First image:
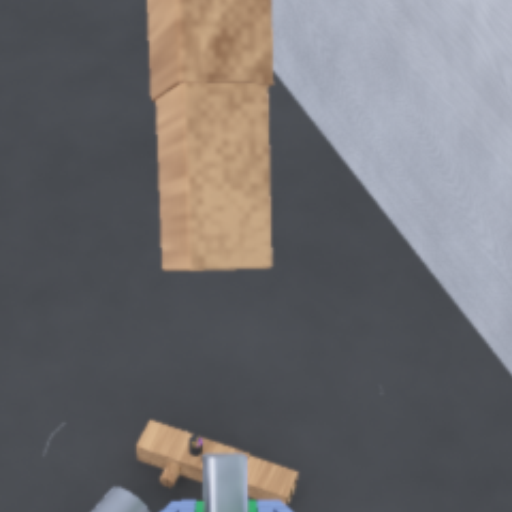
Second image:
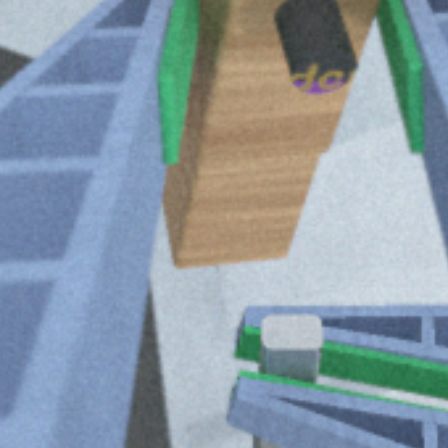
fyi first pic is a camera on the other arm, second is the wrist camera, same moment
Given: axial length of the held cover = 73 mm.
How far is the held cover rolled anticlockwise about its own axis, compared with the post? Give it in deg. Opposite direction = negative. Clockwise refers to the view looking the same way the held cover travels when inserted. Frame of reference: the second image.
11

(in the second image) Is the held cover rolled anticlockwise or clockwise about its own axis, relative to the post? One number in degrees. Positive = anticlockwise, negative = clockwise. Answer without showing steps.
11

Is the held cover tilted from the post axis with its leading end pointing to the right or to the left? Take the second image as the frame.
left

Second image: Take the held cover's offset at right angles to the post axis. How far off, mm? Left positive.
10.3 mm

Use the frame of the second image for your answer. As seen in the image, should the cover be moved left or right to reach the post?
Right
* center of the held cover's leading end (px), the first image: (215, 269)
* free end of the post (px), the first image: (223, 455)
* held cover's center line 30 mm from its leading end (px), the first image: (208, 38)
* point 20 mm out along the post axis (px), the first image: (219, 296)
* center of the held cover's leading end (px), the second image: (223, 225)
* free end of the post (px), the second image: (292, 331)
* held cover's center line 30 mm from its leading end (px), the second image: (263, 74)
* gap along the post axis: 24.7 mm
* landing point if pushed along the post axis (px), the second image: (219, 327)
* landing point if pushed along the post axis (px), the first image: (220, 450)

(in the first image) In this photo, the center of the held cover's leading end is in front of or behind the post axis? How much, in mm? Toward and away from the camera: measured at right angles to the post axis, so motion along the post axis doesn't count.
behind, 10.3 mm

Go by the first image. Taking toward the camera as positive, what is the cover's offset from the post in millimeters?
-10.3 mm
